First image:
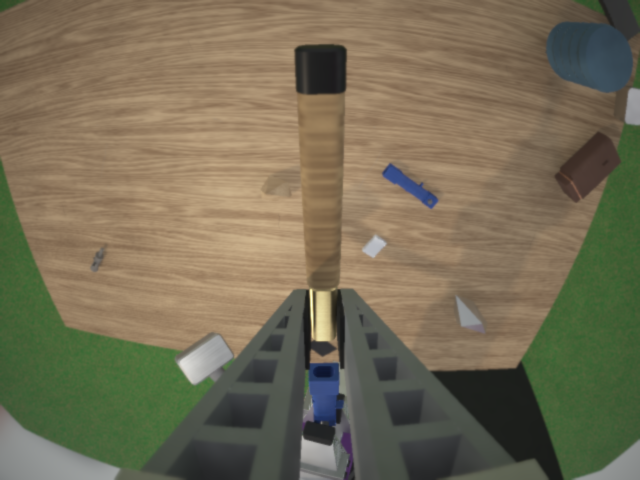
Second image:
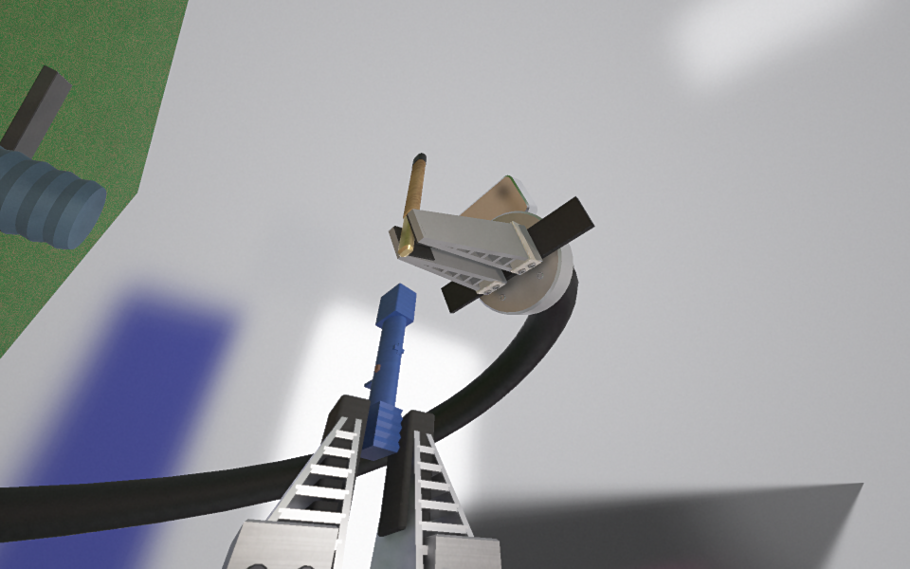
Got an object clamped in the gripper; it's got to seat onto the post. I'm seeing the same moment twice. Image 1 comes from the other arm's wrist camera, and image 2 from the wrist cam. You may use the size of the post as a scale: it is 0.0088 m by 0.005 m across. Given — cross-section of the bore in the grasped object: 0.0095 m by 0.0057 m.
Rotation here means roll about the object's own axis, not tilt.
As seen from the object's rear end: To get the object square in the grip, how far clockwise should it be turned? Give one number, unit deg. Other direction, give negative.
-16
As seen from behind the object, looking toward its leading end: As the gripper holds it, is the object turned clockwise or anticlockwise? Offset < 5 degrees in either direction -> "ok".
clockwise
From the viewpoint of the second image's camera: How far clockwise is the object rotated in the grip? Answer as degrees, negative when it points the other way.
16
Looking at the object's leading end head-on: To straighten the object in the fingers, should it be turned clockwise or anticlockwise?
clockwise
